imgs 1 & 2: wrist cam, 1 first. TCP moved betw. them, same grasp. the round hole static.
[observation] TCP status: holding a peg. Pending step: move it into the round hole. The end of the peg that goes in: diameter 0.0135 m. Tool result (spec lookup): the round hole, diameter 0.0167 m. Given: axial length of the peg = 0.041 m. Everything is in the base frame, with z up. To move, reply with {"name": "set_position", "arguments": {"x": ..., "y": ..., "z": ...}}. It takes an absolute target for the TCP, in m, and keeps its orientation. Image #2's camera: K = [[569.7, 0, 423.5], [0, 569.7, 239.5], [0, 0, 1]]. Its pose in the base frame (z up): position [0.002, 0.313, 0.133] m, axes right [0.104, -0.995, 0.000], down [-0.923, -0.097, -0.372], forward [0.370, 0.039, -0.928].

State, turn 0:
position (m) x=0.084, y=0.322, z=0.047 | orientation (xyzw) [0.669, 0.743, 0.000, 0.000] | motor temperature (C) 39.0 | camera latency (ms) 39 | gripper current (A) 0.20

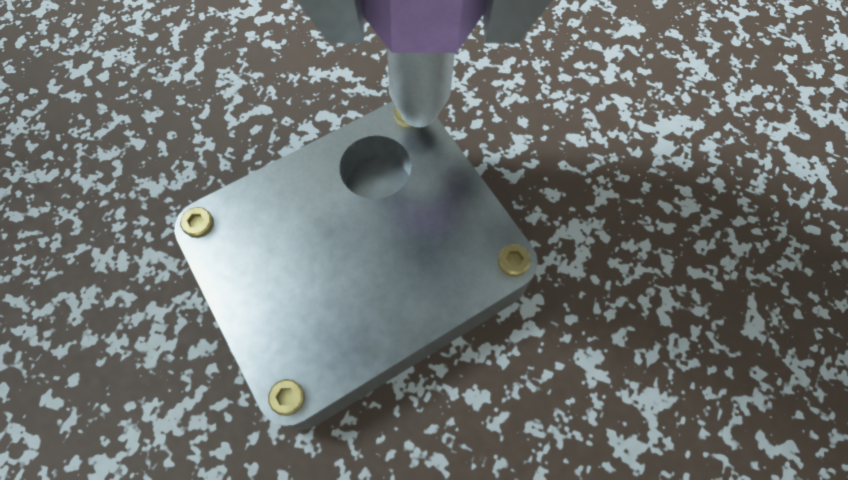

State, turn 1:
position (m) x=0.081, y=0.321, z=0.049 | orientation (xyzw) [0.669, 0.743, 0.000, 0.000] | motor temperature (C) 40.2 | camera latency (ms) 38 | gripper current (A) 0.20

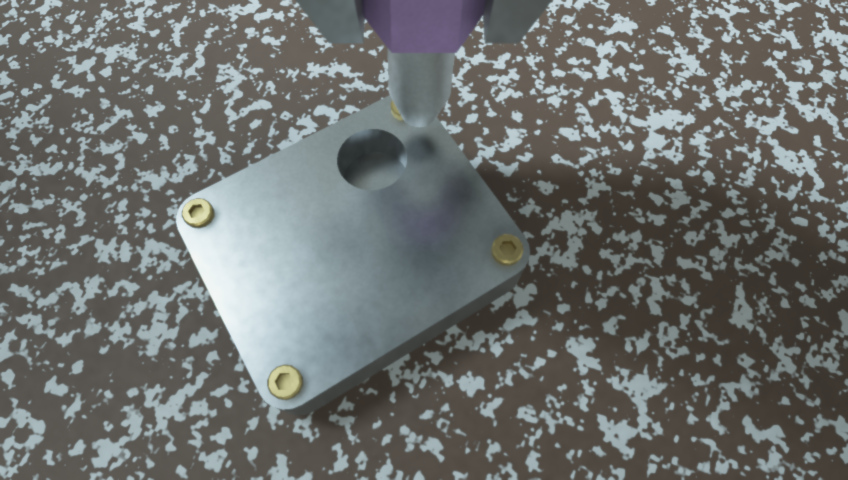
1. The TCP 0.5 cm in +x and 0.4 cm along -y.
{"name": "set_position", "arguments": {"x": 0.086, "y": 0.317, "z": 0.049}}
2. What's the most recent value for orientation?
[0.669, 0.743, 0.000, 0.000]
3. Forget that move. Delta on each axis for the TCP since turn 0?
x=-0.003, y=-0.001, z=0.002
